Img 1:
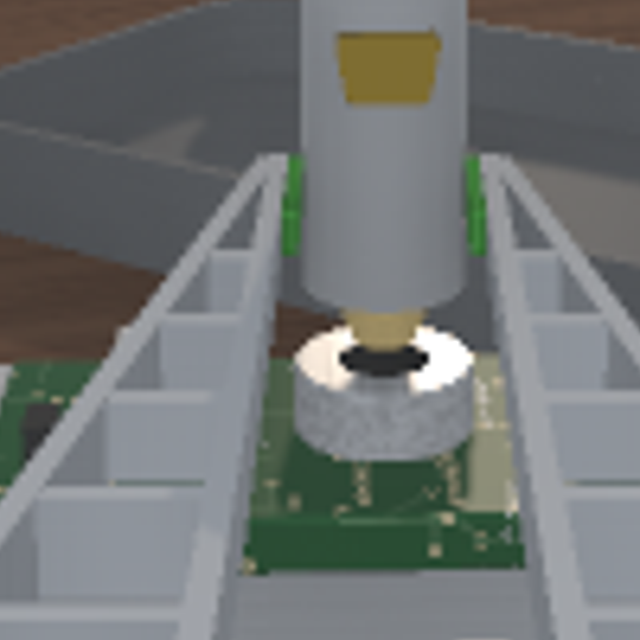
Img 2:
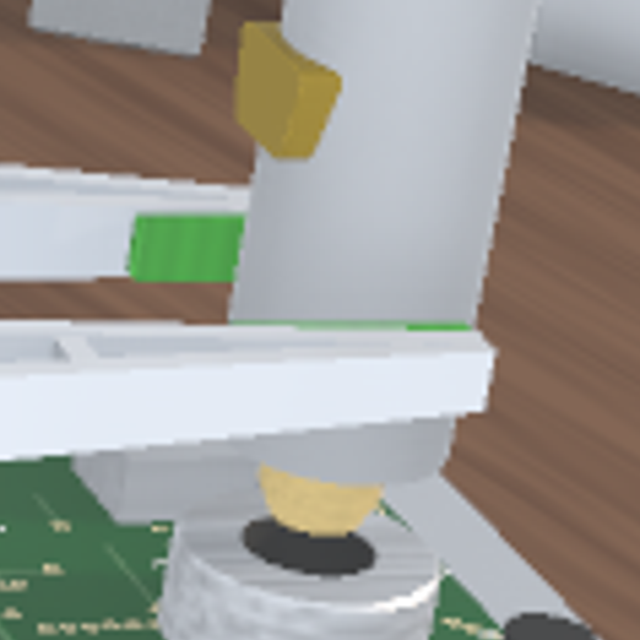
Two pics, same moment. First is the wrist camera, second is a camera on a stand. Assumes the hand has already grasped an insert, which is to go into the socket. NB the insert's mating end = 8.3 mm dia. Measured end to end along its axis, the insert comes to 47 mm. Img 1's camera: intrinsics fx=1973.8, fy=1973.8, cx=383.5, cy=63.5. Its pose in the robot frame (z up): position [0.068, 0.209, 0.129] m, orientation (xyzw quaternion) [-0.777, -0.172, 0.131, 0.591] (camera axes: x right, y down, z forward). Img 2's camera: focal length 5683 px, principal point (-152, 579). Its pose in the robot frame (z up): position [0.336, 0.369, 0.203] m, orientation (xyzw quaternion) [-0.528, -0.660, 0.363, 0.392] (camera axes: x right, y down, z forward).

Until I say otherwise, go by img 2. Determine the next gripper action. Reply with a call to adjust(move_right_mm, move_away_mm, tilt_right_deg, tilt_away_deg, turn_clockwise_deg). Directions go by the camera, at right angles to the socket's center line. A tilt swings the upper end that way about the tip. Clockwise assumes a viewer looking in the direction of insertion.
adjust(0.0, 0.0, 0, 0, 0)
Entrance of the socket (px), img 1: (384, 358)
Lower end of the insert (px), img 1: (384, 336)
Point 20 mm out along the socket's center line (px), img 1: (384, 167)
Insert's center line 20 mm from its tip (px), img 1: (384, 145)
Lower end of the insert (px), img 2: (314, 514)
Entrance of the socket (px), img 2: (308, 545)
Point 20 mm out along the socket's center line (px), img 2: (360, 269)
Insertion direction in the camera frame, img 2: [-0.13, 0.89, 0.43]
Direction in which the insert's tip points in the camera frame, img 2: [-0.13, 0.89, 0.43]
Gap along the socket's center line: 2.3 mm
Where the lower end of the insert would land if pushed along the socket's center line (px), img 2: (308, 545)
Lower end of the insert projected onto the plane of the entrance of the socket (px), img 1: (384, 358)
